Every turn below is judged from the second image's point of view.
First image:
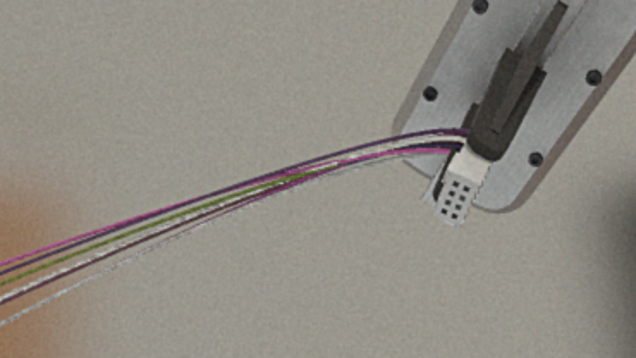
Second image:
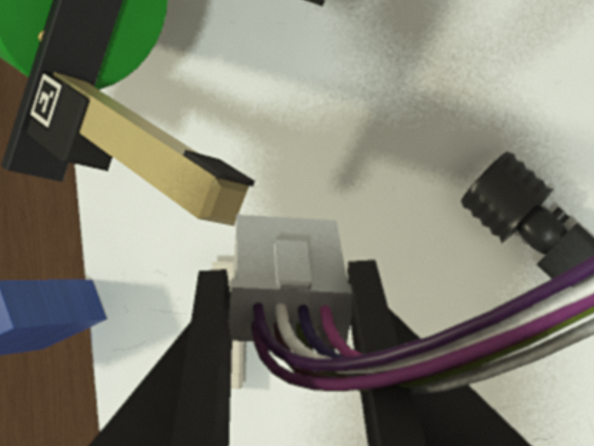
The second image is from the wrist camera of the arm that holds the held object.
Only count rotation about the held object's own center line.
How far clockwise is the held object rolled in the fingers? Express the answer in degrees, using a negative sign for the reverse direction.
9
